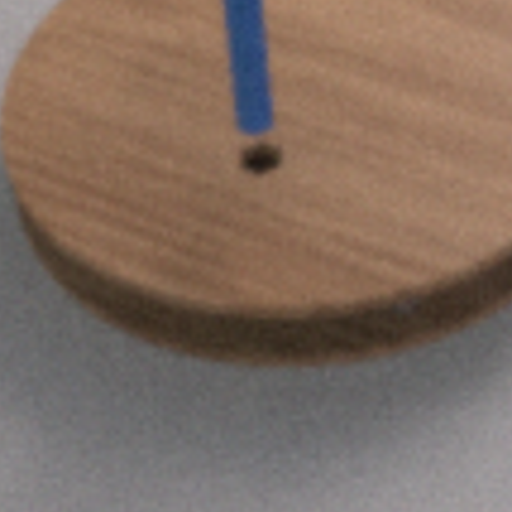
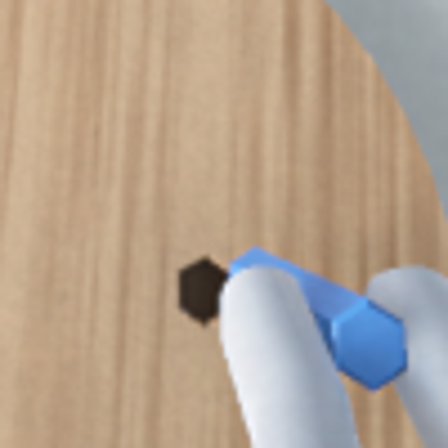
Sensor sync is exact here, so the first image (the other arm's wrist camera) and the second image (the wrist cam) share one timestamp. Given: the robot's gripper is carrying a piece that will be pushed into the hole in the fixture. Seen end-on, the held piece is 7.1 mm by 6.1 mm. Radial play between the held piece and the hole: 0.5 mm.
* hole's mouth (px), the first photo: [259, 158]
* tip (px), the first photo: [255, 124]
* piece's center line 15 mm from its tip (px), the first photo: [248, 53]
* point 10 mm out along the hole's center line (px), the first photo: [253, 114]
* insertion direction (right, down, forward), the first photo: [0.05, 0.81, 0.58]
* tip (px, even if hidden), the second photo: [255, 278]
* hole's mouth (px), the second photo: [207, 291]
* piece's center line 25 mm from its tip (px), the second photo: [298, 303]
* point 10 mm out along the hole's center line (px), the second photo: [221, 301]
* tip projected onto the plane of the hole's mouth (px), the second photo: [237, 268]
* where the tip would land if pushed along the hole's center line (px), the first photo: [262, 177]

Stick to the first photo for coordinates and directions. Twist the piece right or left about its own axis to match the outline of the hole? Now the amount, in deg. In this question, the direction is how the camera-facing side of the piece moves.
6° left

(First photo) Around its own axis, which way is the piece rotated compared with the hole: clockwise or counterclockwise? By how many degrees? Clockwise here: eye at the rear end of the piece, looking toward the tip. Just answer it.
6° counterclockwise

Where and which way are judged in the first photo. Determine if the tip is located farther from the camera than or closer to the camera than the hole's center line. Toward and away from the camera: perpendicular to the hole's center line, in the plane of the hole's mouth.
closer

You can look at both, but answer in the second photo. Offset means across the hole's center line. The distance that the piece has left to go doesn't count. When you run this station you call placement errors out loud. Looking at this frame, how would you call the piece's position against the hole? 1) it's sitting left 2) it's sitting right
2

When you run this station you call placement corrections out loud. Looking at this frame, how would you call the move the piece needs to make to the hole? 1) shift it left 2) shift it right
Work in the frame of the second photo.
1

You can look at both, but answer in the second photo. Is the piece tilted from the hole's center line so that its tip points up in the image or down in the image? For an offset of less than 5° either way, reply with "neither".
neither
